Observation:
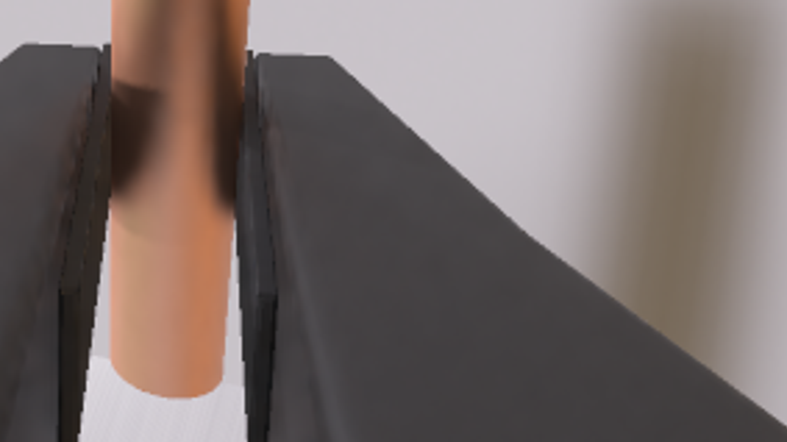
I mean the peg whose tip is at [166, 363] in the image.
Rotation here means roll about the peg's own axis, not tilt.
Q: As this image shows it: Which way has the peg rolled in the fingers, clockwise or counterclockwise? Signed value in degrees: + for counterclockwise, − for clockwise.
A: -25
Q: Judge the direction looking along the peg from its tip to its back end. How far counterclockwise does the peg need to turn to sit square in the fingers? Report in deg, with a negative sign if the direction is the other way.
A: -25
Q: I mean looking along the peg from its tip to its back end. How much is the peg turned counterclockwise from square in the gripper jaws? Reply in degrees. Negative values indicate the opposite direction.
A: 25
